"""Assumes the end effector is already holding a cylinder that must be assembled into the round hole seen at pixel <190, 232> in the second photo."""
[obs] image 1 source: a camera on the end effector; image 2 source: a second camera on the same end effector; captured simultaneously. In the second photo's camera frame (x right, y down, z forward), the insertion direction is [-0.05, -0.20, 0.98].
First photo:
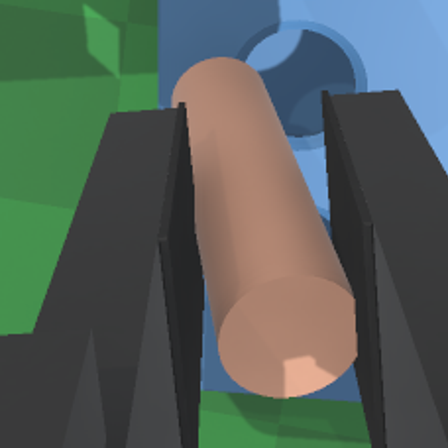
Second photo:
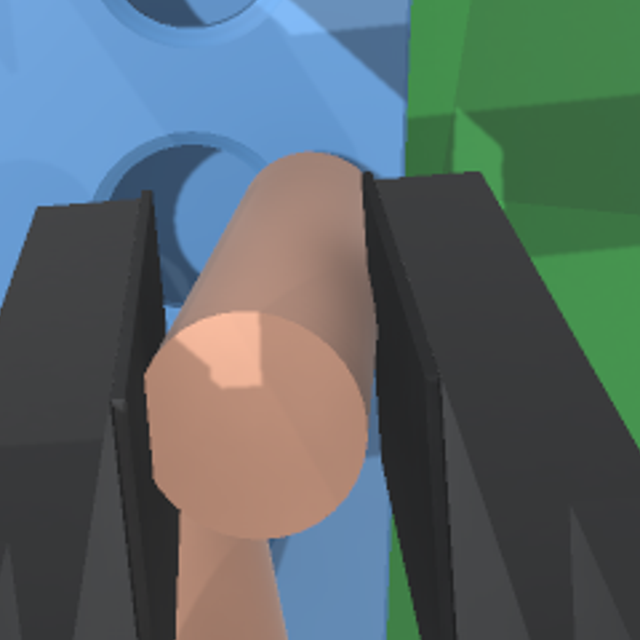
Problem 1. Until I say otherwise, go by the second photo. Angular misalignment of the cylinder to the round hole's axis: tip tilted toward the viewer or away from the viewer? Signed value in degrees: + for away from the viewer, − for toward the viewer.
10
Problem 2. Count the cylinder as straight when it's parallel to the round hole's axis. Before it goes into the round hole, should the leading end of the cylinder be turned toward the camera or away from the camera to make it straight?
toward
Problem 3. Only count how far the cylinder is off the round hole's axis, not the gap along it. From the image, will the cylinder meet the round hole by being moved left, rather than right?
Yes
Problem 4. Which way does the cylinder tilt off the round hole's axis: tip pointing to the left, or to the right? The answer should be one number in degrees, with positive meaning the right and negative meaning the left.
10
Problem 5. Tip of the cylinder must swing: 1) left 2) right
1
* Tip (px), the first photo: (219, 101)
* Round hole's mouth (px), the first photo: (297, 86)
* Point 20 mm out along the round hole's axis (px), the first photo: (297, 150)
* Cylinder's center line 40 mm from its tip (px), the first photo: (286, 320)
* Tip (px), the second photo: (312, 224)
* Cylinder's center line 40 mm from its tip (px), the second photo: (254, 410)
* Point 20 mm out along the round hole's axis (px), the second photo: (209, 339)
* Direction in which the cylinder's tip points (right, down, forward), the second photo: [0.17, -0.08, 0.98]
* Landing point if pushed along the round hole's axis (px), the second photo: (307, 213)
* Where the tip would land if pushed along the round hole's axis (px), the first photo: (221, 94)
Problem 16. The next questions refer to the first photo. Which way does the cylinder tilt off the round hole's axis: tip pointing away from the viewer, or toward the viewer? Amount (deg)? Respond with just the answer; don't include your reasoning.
Toward, 5°
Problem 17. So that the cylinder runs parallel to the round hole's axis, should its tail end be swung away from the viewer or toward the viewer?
Toward
